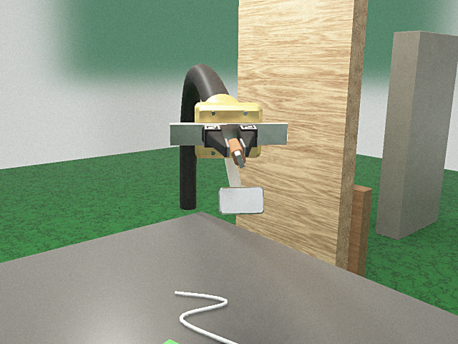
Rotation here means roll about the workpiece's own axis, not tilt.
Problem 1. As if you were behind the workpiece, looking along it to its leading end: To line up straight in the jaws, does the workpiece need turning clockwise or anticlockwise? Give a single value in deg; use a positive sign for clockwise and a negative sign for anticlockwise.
-20
